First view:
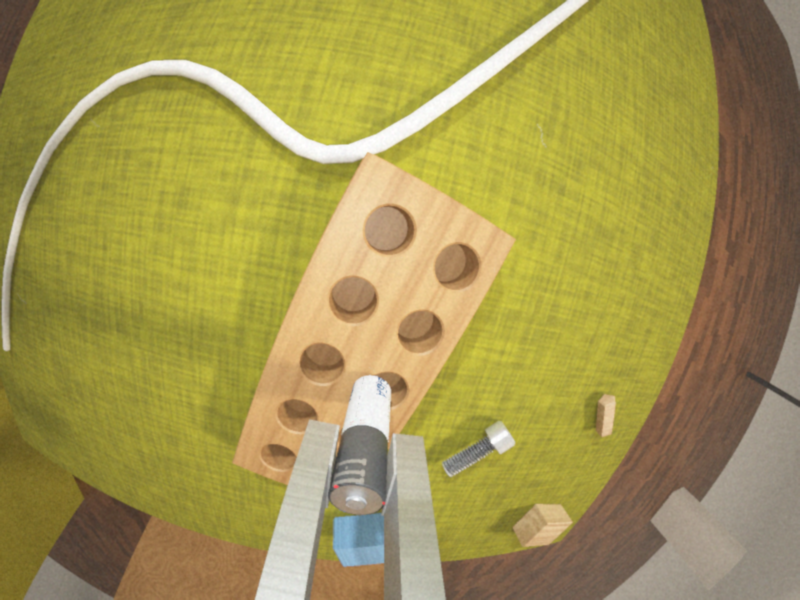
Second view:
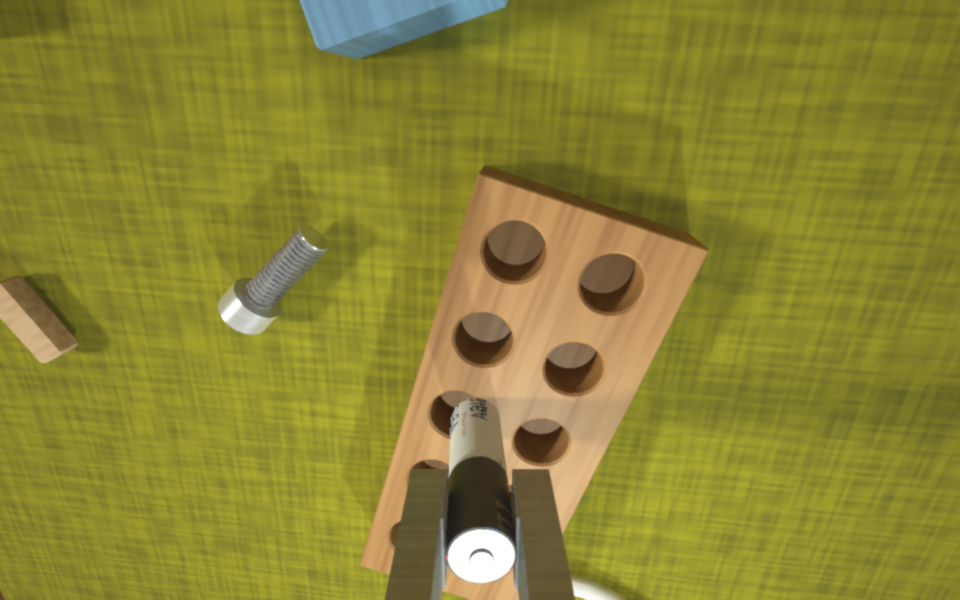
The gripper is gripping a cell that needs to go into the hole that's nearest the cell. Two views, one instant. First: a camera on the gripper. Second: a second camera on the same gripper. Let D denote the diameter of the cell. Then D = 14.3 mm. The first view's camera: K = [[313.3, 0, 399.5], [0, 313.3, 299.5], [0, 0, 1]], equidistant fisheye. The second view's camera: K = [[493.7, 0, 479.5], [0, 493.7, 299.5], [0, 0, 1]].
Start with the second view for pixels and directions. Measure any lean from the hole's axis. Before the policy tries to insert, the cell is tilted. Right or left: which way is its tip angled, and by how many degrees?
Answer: Left, 6 degrees
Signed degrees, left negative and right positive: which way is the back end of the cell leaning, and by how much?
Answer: +6°
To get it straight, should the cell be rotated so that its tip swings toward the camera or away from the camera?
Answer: Toward the camera
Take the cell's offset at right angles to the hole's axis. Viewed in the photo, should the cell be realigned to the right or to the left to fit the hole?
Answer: Left
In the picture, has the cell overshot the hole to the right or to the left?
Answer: It has overshot to the right.
